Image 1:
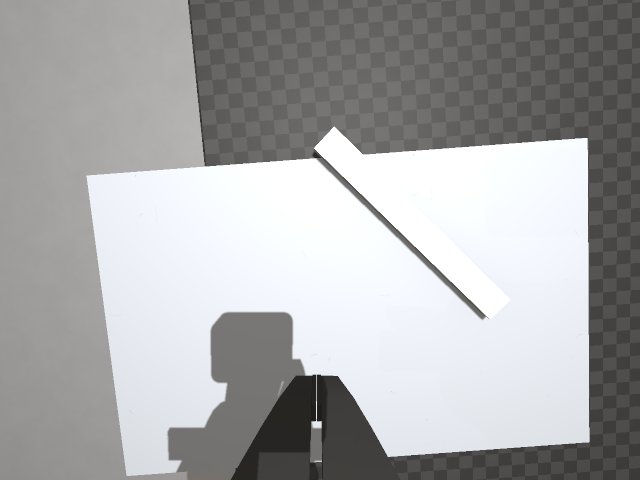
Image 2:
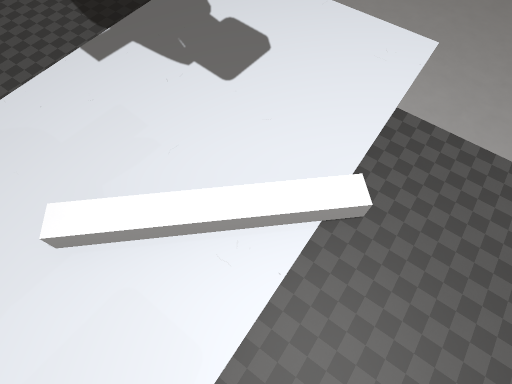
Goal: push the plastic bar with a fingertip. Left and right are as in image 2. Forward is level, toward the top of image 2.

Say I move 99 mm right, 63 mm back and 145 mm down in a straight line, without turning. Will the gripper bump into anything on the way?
No
